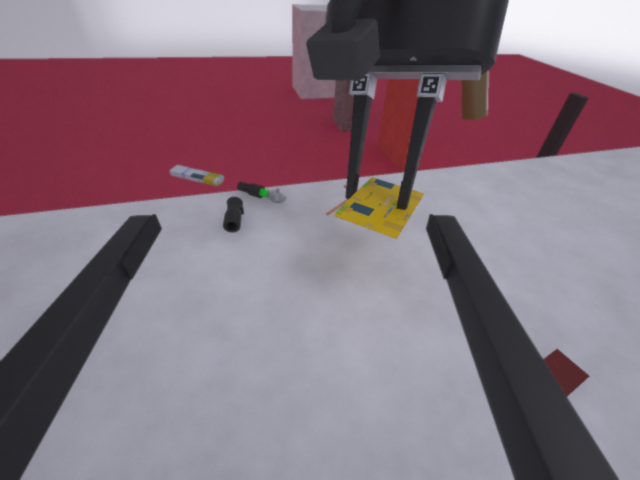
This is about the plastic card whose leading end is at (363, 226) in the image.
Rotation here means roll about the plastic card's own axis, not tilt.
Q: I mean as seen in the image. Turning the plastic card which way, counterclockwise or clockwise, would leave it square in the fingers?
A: Counterclockwise

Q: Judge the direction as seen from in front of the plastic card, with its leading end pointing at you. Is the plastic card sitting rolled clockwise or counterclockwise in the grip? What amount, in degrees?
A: 9° clockwise

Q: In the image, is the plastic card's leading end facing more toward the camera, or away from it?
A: Toward

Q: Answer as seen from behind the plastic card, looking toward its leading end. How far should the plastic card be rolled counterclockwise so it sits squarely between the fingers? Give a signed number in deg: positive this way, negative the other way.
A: -9
